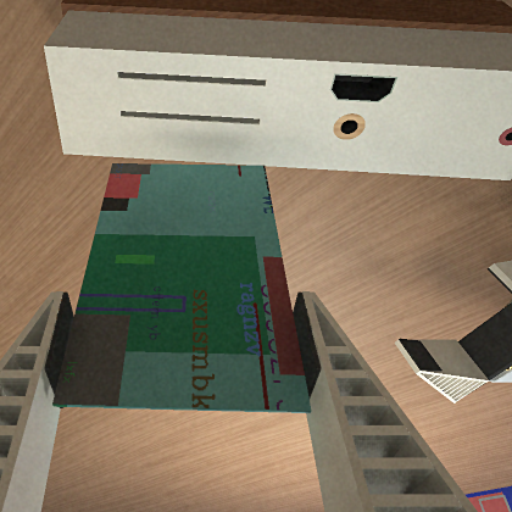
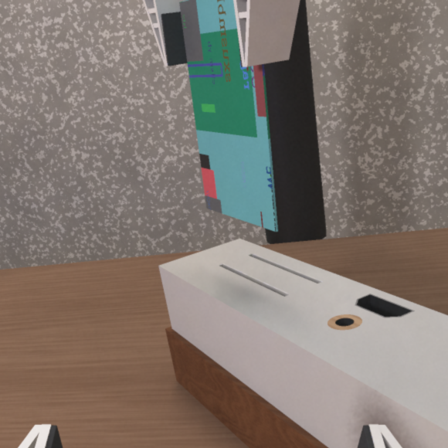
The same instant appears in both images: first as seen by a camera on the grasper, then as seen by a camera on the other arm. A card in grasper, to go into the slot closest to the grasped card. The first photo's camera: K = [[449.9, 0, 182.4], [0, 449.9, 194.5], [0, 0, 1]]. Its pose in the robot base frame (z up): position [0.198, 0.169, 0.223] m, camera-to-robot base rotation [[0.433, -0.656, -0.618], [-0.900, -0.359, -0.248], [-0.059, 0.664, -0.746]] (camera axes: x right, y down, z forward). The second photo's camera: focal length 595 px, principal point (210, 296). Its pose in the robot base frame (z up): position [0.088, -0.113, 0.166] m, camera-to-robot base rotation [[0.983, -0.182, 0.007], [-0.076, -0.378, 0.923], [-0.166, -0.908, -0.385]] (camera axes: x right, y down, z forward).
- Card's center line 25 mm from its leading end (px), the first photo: (186, 212)
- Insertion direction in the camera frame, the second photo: [0.17, 0.91, 0.39]
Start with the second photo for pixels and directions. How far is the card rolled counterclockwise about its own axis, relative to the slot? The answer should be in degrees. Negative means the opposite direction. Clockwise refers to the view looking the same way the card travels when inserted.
1.9
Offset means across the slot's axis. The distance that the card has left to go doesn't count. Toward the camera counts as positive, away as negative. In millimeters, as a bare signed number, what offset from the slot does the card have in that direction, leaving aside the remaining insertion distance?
1.7
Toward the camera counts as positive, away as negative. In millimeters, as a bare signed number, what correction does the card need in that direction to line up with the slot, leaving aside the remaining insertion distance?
-1.7
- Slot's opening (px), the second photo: (251, 278)
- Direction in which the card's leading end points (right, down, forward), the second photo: [0.13, 0.91, 0.40]
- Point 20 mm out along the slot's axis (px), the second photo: (244, 235)
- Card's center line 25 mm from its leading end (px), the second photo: (232, 160)
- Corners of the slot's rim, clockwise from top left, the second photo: (218, 265), (222, 263), (289, 294), (284, 296)
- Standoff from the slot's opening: 28.2 mm
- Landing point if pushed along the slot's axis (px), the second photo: (248, 280)
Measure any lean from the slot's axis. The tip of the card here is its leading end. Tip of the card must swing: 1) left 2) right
2
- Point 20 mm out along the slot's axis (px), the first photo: (187, 147)
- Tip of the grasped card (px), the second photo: (239, 219)
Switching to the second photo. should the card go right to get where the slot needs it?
yes
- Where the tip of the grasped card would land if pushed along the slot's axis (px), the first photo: (191, 121)
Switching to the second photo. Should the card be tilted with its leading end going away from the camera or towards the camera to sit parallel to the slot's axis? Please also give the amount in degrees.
0.8° towards
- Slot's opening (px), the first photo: (189, 117)
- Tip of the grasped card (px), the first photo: (188, 165)
